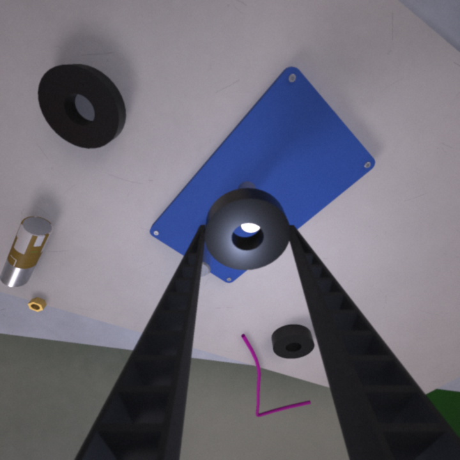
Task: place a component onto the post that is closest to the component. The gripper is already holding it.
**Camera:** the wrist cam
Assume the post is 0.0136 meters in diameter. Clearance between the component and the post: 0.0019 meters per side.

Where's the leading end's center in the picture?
x=245, y=224
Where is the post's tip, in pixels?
x=251, y=224
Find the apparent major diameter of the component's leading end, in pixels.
79 px
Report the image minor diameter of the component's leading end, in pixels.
67 px
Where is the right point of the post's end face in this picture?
x=260, y=222
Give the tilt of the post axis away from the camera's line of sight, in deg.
32.7°
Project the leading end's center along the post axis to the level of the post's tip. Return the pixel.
x=245, y=223
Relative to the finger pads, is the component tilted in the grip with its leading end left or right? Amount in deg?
Left, 1.8°
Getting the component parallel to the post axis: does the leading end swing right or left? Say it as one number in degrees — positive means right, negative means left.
+1.9
